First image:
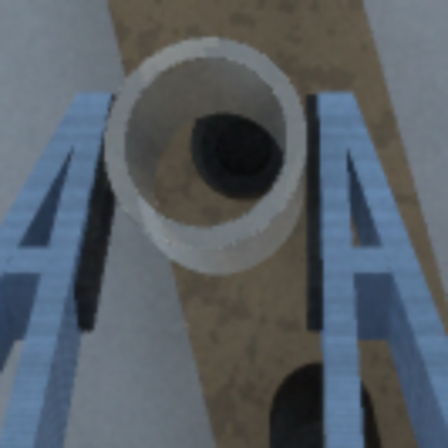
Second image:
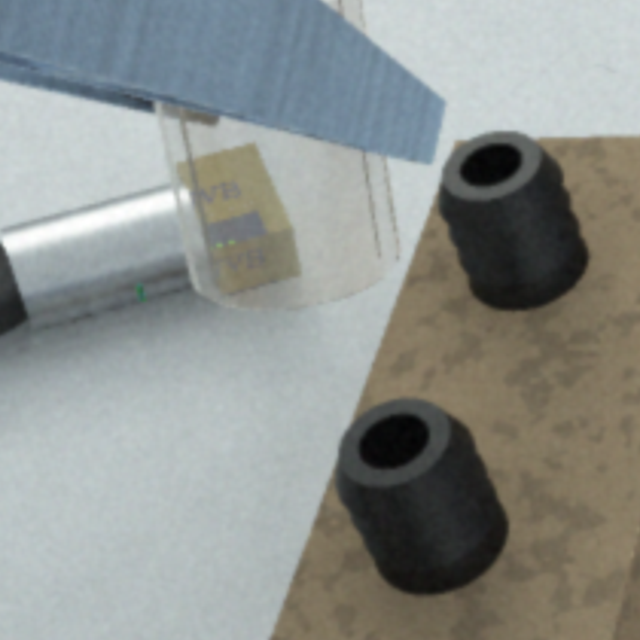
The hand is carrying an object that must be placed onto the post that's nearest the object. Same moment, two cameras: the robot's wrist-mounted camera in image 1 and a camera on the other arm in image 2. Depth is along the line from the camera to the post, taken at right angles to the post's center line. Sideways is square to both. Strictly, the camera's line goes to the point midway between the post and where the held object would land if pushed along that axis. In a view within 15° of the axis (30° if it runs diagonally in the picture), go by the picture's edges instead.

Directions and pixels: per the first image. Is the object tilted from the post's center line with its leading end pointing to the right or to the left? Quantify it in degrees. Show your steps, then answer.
Leading end at (221, 182)
20 mm back along its center line: (210, 153)
If it were straight, that would be at (212, 222)
The difference has a component of 3.2 px to the left
At about 9.51 px/mm, that's 3.2 / 9.51 = 0.3 mm
Its rear end leans asin(0.3 / 20) = 1° that way, so its leading end points to the right
Final answer: right, 1°
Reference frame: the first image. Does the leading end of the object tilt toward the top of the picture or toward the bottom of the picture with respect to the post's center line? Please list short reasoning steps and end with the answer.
Leading end at (221, 182)
20 mm back along its center line: (210, 153)
If it were straight, that would be at (212, 222)
The difference has a component of 66.9 px toward the top of the picture
At about 10.02 px/mm, that's 66.9 / 10.02 = 6.7 mm
Its rear end leans asin(6.7 / 20) = 20° that way, so its leading end points toward the bottom of the picture
Final answer: down
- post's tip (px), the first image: (244, 148)
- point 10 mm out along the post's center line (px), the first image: (242, 161)
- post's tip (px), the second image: (393, 441)
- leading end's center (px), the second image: (296, 264)
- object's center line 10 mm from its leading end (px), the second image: (279, 169)
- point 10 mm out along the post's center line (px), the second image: (363, 379)
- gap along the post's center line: 25.9 mm
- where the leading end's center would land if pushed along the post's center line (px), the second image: (380, 434)
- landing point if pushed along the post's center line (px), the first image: (229, 145)
